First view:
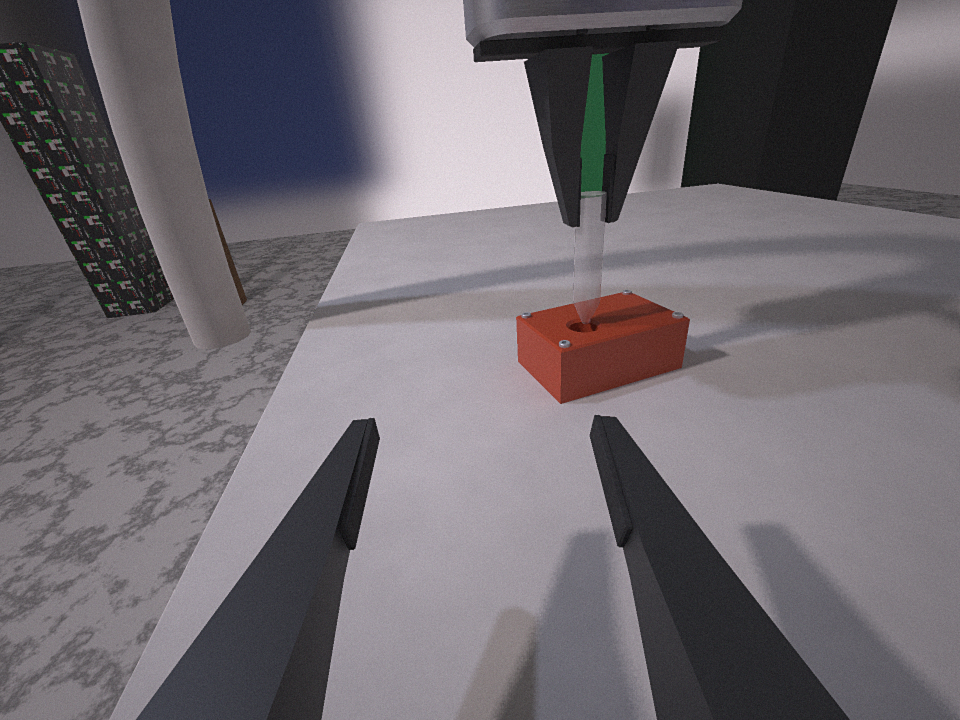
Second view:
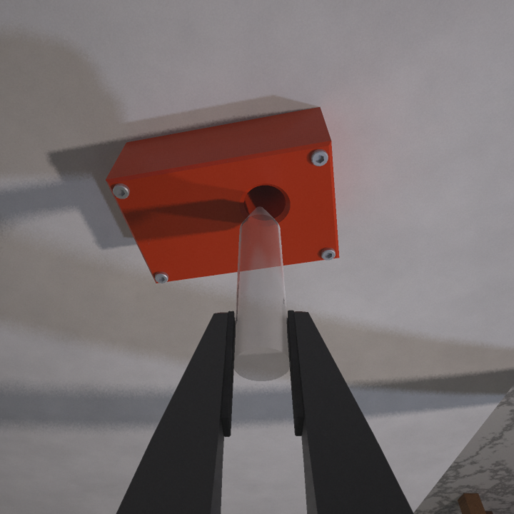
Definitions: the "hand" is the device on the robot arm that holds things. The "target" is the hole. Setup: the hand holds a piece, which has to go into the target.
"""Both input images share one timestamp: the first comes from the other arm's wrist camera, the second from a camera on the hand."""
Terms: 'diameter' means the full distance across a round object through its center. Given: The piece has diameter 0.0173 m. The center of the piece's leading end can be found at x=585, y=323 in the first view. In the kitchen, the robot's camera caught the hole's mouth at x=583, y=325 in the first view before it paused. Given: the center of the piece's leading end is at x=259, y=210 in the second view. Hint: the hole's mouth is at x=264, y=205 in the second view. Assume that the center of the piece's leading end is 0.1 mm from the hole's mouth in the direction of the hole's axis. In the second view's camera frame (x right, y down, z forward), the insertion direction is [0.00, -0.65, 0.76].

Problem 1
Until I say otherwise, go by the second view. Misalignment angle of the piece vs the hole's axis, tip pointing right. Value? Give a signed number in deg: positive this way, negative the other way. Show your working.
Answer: Tip at x=259, y=210
50 mm back along its center line: x=260, y=289
If it were straight, that would be at x=260, y=289
The difference has a component of 0.1 px left
At about 2.8 px/mm, that's 0.1 / 2.8 = 0.0 mm
Its rear end leans asin(0.0 / 50) = 0° that way
=> 0
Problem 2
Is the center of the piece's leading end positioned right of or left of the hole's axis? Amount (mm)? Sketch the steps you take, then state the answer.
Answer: Tip at x=259, y=210, hole at x=264, y=205
Gap along the axis ≈ 0.1 mm
Pushed straight in, it lands at x=259, y=210
Its miss has a component of 5.3 px left
Scale that way ≈ 2.22 px/mm
Offset = 5.3 / 2.22 = 2.4 mm
=> left, 2.4 mm
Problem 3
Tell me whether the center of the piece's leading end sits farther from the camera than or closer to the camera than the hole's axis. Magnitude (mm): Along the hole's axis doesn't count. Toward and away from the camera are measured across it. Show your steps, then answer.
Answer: The second view: tip at x=259, y=210, hole at x=264, y=205
The first view: tip at x=585, y=323, hole at x=583, y=325
Let g be the gap along the axis, d the offset away from the second view's camera, and s the offset to the right in the second view
s ≈ -2.4 mm
In the second view it looks 2.0 mm out along the axis: 0.55 g + 0.84 d + 0.01 s = 2.0
In the first view it looks 1.4 mm out along the axis: 0.91 g + 0.37 d - 0.17 s = 1.4
Solving: g = 0.2 mm, d = 2.3 mm
=> farther, 2.3 mm
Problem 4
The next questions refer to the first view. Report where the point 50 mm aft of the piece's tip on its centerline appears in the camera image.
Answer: x=588, y=248
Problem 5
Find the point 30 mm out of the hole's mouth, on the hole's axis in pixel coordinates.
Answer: x=585, y=281
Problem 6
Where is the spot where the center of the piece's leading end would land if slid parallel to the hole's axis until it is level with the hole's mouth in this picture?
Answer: x=585, y=323
